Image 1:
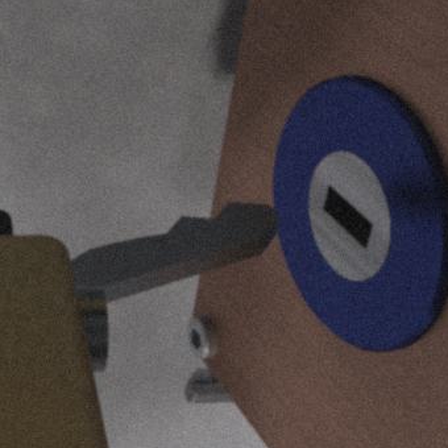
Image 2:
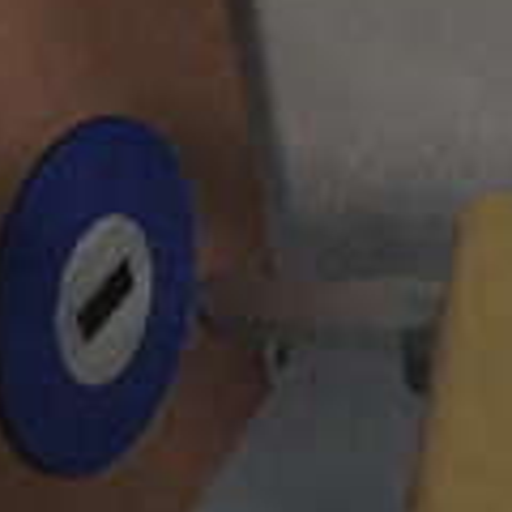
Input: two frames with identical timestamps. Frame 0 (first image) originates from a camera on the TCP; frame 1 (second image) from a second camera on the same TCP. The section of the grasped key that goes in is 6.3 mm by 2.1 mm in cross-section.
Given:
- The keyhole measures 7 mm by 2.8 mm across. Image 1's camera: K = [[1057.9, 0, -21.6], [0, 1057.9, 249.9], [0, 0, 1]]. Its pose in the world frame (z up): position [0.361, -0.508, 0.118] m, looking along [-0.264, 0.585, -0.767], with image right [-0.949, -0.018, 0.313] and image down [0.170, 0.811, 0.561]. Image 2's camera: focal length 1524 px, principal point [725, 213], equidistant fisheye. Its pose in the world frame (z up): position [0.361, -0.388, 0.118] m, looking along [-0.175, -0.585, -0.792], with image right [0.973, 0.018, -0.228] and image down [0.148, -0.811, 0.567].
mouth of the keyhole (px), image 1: [347, 216]
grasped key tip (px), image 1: [273, 218]
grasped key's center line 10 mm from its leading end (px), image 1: [175, 248]
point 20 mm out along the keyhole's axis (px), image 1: [154, 252]
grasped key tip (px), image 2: [197, 297]
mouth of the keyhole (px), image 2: [105, 300]
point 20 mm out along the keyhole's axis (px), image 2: [355, 351]
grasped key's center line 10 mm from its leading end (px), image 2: [319, 305]
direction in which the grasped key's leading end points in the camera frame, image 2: [-0.97, -0.03, 0.25]
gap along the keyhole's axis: 6.7 mm
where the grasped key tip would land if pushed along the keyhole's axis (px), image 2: [118, 281]
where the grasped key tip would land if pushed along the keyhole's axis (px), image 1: [335, 207]
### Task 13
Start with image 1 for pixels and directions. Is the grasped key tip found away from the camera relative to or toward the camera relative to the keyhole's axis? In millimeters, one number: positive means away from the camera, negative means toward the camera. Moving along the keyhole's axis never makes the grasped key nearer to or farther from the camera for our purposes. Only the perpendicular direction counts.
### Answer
+1.7
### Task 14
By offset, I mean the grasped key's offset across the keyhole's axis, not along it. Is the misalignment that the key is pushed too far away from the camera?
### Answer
Yes
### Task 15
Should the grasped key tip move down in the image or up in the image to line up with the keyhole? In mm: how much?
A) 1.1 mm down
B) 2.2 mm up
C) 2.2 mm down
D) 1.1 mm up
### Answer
A
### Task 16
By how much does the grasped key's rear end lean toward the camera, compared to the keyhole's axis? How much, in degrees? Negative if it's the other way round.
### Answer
-5
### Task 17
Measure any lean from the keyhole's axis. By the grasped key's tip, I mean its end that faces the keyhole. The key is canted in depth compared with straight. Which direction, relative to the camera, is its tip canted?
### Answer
Toward the camera
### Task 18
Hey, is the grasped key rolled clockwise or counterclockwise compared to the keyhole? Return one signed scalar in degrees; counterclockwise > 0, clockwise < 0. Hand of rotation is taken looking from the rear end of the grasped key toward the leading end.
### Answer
0
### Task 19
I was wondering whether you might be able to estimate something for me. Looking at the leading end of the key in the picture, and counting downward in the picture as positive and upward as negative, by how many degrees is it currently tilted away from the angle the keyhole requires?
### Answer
-6°
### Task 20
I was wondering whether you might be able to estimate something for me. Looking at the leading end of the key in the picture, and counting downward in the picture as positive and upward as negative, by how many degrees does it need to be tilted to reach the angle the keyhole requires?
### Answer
+6°
